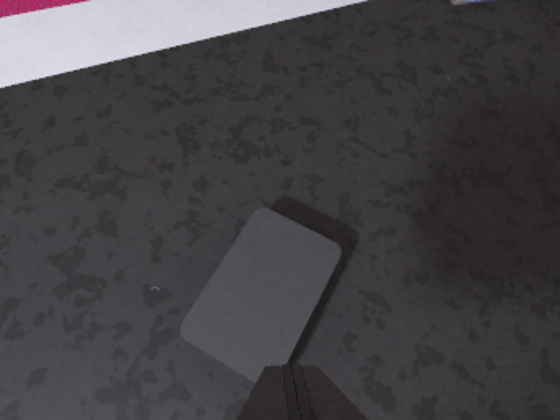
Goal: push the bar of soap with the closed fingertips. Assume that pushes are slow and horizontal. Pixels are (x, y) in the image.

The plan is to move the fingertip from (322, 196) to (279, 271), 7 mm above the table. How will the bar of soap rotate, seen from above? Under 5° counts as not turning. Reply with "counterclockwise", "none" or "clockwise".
none

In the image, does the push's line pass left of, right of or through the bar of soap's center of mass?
Through it

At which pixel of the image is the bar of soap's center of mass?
(264, 295)
